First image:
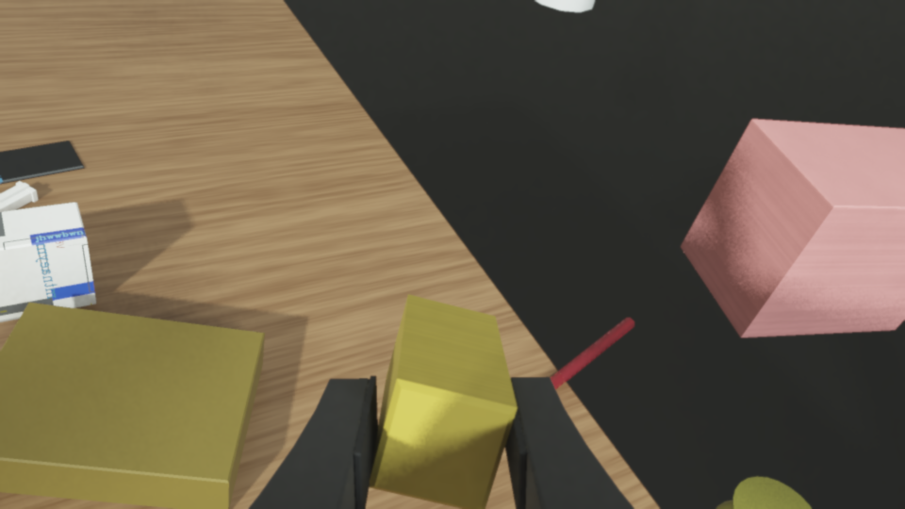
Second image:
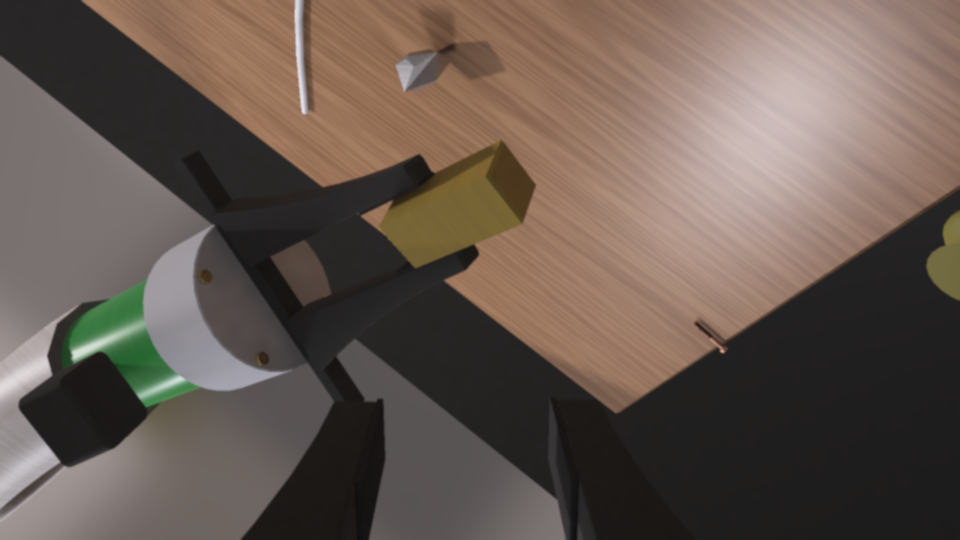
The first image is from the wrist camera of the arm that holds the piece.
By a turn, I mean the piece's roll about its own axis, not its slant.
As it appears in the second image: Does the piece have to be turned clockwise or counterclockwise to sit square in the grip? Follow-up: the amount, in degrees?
clockwise, 15°
